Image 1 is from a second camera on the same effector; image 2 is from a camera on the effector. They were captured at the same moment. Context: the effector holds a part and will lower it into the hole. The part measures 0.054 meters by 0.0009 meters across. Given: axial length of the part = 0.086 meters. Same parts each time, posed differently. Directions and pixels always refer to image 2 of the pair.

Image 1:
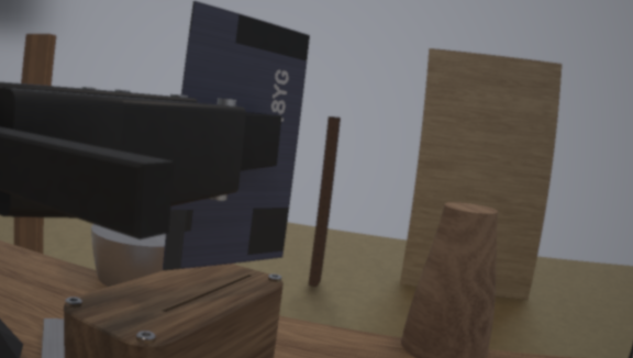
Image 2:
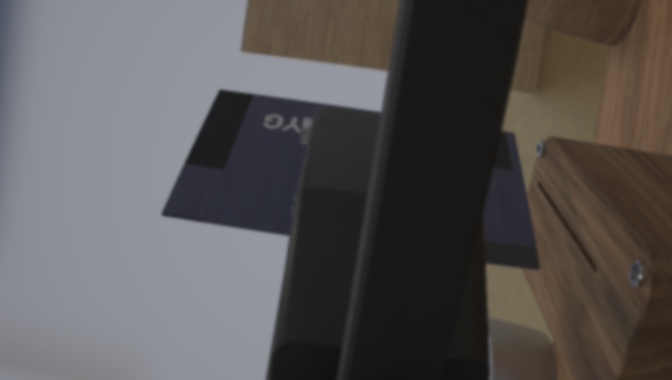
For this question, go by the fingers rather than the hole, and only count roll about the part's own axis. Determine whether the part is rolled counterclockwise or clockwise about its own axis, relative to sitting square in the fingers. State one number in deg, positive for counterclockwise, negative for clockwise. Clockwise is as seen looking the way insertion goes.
-17

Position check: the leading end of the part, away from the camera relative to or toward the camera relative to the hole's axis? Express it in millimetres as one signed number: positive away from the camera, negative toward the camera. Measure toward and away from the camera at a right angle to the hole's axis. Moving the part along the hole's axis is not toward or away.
-4.8

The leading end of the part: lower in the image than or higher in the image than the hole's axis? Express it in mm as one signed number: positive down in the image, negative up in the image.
-5.9

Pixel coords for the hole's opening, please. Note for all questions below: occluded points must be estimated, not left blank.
[563, 220]

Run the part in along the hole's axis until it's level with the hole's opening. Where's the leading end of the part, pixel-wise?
[573, 199]

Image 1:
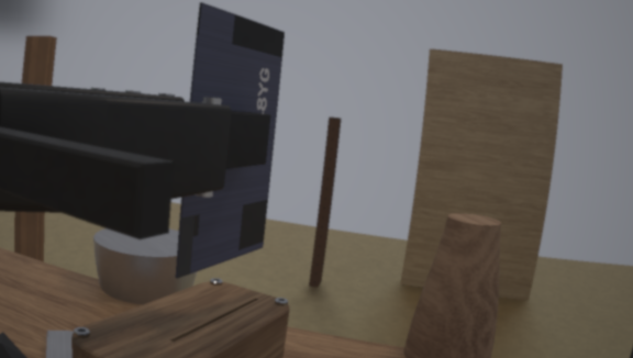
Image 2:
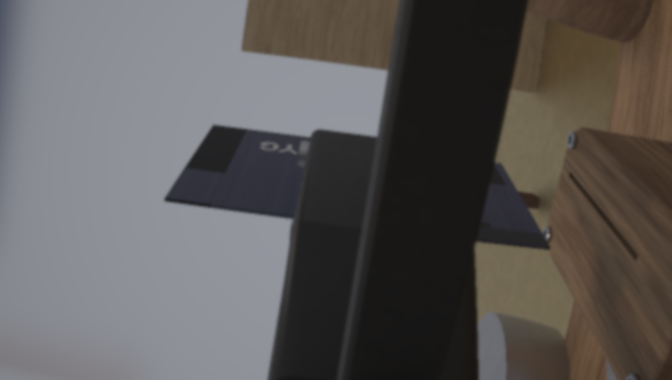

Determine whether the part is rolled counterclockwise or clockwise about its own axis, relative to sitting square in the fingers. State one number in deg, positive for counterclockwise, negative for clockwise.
0

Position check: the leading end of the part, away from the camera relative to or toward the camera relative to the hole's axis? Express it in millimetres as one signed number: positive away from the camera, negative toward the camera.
0.0

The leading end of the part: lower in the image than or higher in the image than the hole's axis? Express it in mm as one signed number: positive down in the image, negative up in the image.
0.0

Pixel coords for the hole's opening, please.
[599, 210]

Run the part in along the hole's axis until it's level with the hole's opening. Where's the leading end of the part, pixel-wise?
[599, 210]

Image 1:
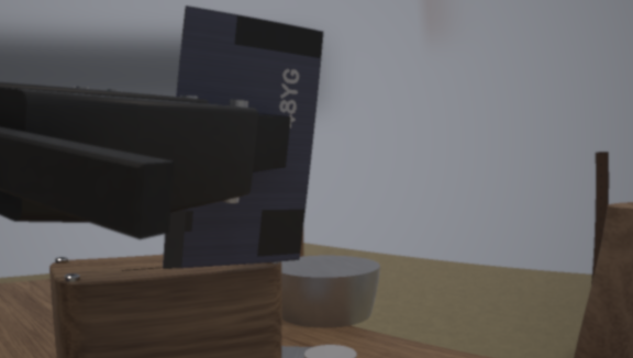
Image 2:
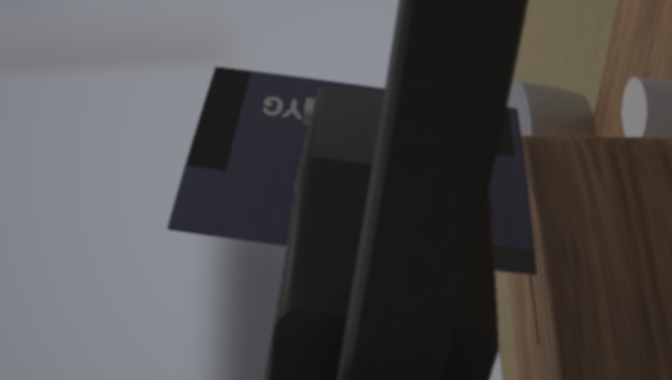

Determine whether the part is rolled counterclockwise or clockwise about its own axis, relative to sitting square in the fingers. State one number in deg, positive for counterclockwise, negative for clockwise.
-30

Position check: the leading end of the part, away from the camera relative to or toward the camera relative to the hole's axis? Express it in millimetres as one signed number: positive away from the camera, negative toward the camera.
-12.3

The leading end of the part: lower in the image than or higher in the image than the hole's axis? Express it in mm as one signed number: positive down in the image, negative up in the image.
-18.5

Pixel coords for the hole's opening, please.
[527, 253]

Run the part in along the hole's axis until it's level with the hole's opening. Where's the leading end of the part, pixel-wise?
[538, 184]

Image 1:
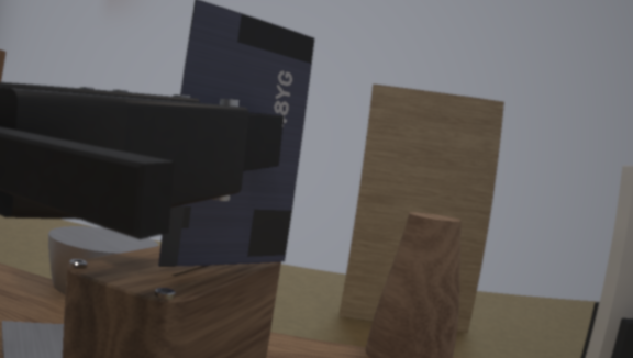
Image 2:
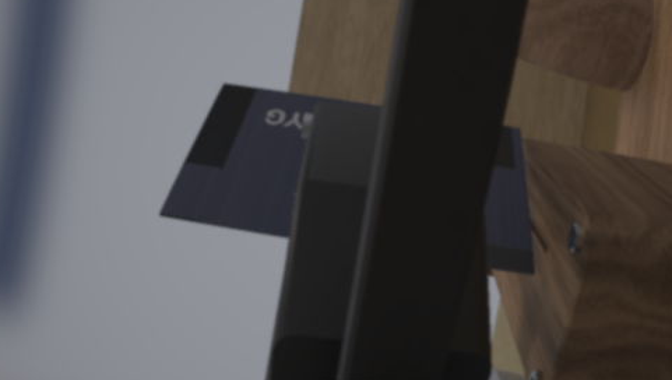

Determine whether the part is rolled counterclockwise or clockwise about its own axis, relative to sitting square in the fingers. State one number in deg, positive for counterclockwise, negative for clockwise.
-21

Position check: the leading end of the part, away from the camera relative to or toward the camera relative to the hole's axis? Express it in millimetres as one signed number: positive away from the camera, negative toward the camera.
-4.5

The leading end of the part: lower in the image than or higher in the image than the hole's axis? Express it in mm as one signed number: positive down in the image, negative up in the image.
-5.3

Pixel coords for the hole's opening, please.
[525, 213]

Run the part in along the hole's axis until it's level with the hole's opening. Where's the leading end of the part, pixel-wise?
[532, 194]

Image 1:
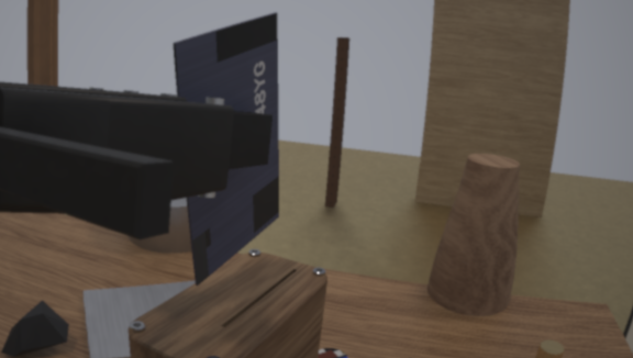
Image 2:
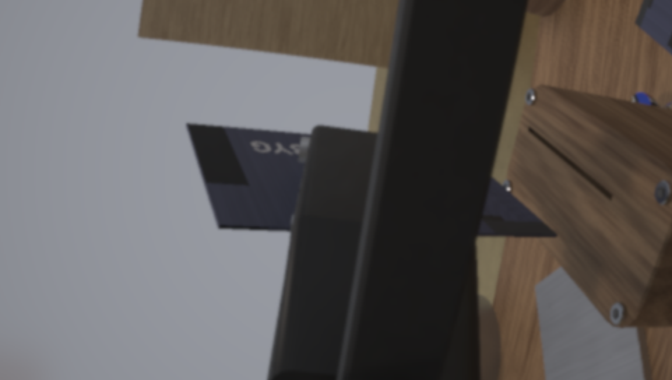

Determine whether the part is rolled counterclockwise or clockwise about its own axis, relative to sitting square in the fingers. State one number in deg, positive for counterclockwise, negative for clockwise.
-3

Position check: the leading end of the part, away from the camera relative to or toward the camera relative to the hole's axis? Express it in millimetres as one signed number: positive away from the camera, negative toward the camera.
3.7

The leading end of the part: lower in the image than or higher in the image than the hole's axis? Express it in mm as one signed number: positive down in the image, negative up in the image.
10.3

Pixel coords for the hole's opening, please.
[565, 159]

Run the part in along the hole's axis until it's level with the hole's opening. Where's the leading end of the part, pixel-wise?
[555, 193]
